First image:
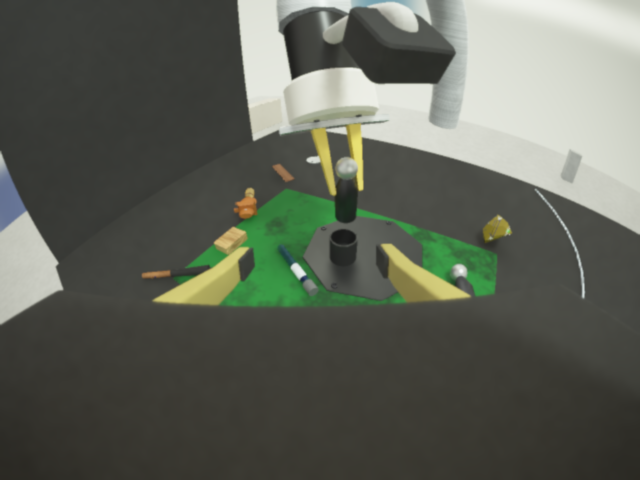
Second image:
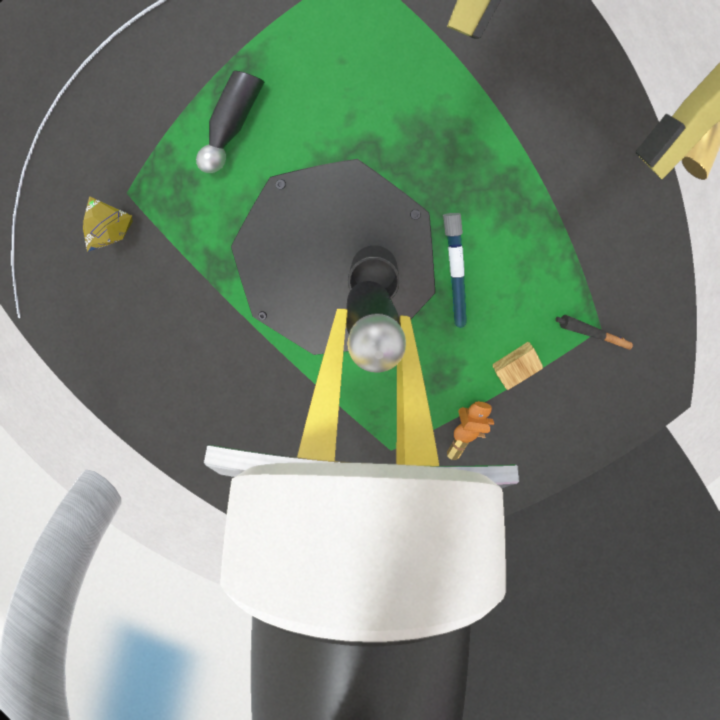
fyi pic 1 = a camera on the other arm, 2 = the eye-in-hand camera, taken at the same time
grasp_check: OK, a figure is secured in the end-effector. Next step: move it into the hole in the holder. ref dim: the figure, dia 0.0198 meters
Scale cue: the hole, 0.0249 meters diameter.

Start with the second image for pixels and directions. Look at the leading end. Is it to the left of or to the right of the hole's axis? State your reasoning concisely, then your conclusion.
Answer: Leading end at (368, 301), hole at (373, 282)
Gap along the axis ≈ 23.1 mm
Pushed straight in, it lands at (369, 284)
Its miss has a component of 4.0 px to the left
Scale that way ≈ 1.9 px/mm
Offset = 4.0 / 1.9 = 2.1 mm
Final answer: left
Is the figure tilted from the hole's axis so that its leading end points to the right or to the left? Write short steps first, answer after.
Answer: Leading end at (368, 301)
50 mm back along its center line: (376, 340)
If it were straight, that would be at (363, 363)
The difference has a component of 11.0 px to the right
At about 3.15 px/mm, that's 11.0 / 3.15 = 3.5 mm
Its tail end leans asin(3.5 / 50) = 4° that way, so its leading end points to the left
Final answer: left
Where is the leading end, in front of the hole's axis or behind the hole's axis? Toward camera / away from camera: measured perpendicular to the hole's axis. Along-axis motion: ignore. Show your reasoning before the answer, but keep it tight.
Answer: The second image: leading end at (368, 301), hole at (373, 282)
The first image: leading end at (345, 215), hole at (343, 236)
Let g be the gap along the axis, d the offset away from the second image's camera, and s the offset to the right in the second image
s ≈ -2.1 mm
In the second image it looks 9.2 mm out along the axis: 0.34 g + 0.94 d + 0.02 s = 9.2
In the first image it looks 19.3 mm out along the axis: 0.78 g + 0.59 d - 0.24 s = 19.3
Solving: g = 22.9 mm, d = 1.5 mm
Final answer: behind
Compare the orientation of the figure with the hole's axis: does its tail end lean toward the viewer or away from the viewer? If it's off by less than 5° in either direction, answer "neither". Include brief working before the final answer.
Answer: If it were straight, the figure would be seen about 24° from end-on
It's seen about 14° from end-on
Its tail end leans 24 - 14 = 10° toward the viewer, so its leading end points away from the viewer
Final answer: toward
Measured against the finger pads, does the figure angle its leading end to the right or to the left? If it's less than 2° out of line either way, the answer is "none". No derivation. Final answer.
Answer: none
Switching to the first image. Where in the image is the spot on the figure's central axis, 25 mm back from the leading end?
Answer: (346, 195)
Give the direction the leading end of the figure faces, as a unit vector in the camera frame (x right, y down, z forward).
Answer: [0.05, 0.64, 0.77]
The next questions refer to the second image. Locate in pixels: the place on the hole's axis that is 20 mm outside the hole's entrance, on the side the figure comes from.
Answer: (373, 296)
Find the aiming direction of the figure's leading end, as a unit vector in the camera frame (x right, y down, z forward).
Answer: [-0.04, -0.40, 0.92]
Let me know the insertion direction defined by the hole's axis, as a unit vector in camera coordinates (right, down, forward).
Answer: [0.04, -0.55, 0.84]
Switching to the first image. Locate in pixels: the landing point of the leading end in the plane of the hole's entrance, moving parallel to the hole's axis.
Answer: (345, 235)
